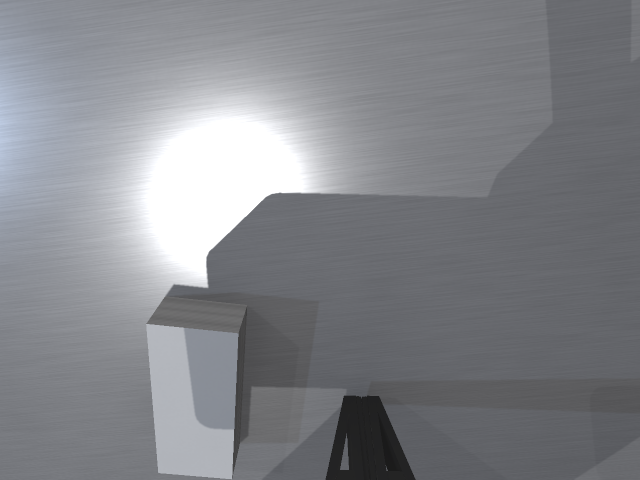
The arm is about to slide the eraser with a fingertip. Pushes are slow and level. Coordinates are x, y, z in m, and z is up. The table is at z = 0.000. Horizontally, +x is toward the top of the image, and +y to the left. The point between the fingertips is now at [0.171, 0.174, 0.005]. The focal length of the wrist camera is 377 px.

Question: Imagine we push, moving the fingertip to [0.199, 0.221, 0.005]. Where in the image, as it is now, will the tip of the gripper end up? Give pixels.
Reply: [186, 325]

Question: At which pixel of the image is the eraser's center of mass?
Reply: [200, 393]

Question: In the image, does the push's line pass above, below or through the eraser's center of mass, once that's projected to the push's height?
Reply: Above it

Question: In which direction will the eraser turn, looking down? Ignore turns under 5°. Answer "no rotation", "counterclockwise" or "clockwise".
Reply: counterclockwise
